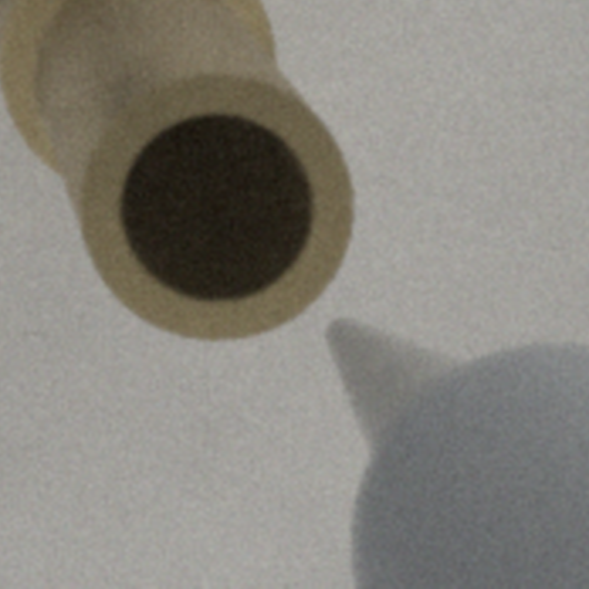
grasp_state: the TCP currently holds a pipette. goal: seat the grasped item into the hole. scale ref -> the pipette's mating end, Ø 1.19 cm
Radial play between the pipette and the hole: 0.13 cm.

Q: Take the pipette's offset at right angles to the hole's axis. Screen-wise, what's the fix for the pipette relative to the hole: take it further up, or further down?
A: Take it further down on the screen.
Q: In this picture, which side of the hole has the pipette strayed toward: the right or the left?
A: It has strayed toward the right.
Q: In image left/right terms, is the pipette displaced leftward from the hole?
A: No
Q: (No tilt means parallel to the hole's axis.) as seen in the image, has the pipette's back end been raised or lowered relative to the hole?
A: it's been raised.
